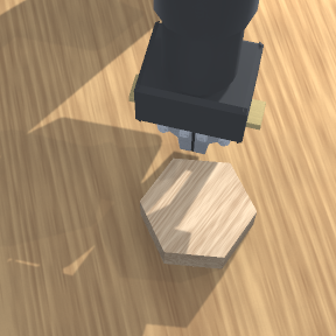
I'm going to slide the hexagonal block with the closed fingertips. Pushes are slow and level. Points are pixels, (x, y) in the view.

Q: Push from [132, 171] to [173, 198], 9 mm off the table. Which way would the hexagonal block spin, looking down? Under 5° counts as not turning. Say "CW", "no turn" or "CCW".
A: no turn
